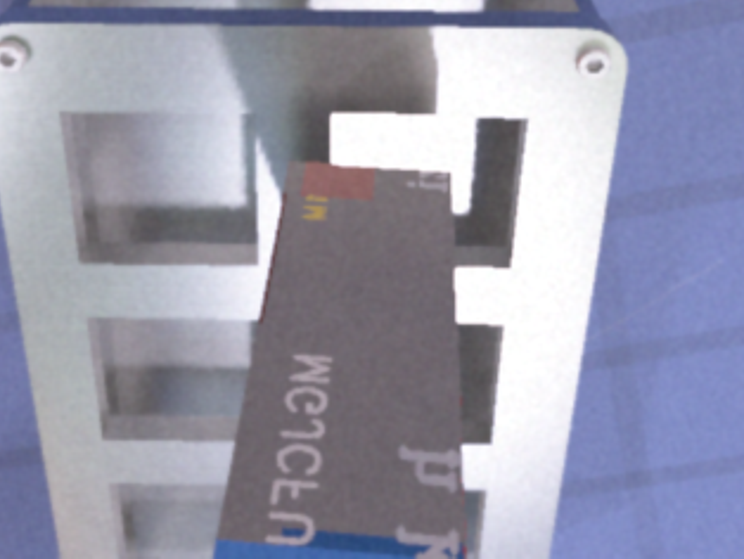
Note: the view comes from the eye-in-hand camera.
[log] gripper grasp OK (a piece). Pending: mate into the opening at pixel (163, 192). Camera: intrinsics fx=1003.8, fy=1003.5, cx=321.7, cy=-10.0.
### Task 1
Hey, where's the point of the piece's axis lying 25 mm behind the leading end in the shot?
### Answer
(358, 351)
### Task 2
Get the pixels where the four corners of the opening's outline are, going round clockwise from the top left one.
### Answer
(59, 111), (255, 113), (259, 266), (79, 264)
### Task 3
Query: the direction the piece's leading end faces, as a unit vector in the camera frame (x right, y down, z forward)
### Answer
[0.09, -0.47, 0.88]
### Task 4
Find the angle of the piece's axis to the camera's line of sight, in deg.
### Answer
42 deg
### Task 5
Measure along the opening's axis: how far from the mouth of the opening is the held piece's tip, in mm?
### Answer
9.3 mm
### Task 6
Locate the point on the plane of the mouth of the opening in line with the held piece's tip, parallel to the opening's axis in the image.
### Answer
(366, 189)
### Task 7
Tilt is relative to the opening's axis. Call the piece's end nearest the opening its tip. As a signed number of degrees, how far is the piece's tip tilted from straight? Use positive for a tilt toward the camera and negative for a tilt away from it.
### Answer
+3°
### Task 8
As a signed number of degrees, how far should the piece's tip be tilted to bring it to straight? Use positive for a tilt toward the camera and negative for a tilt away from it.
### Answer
-3°
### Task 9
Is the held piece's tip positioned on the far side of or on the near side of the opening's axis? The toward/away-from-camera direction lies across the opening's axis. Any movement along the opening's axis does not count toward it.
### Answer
Near side
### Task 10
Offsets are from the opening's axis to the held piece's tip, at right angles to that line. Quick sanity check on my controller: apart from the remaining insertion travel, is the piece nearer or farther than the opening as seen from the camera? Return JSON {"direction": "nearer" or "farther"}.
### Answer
{"direction": "nearer"}
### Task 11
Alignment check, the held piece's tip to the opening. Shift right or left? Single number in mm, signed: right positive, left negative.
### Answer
-33.4
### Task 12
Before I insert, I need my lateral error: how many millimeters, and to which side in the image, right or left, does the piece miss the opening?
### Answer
33.4 mm, right
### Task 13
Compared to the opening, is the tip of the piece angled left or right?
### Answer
Right.
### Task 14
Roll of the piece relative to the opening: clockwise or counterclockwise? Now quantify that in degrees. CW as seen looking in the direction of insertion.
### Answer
0 deg
